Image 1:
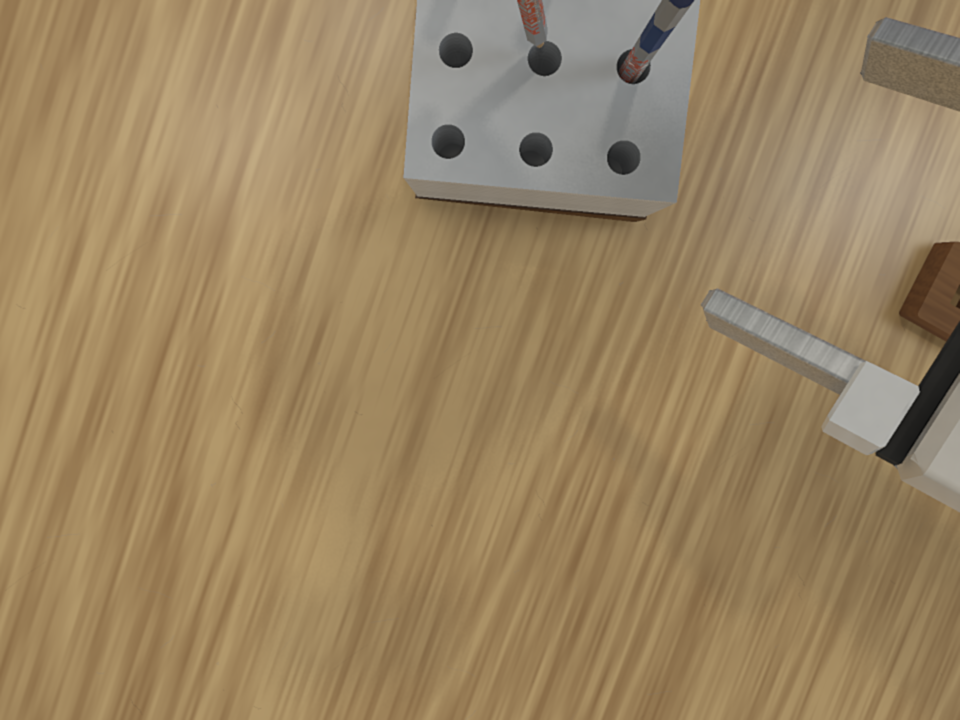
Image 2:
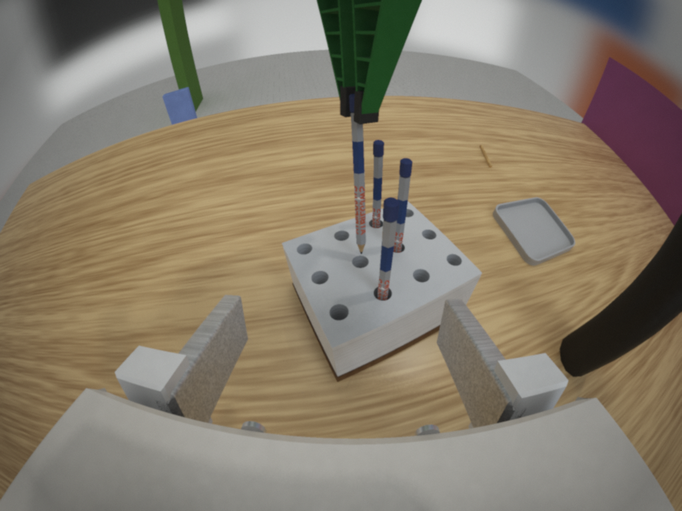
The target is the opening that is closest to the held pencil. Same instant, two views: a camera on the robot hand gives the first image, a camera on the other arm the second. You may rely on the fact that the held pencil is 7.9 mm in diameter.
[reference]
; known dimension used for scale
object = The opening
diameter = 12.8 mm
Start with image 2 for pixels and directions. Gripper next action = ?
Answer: Swing the held pencil's rear end 11° toward the camera, pivoting on its leading end. Move the held pencil 3 mm toward the camera. Then push it straight in.
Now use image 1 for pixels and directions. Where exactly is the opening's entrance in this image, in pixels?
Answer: (544, 58)
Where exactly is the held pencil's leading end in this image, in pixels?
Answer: (540, 47)
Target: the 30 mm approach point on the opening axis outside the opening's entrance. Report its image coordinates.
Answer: (552, 29)
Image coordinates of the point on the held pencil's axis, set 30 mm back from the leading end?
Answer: (531, 8)
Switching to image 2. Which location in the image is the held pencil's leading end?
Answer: (361, 253)
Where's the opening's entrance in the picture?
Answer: (360, 261)
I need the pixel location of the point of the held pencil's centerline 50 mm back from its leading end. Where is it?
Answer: (359, 192)
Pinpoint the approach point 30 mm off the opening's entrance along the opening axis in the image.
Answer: (360, 232)
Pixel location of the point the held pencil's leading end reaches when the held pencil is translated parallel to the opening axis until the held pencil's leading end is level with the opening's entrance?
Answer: (361, 258)
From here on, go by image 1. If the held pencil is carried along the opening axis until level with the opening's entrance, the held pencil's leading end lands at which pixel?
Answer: (539, 52)
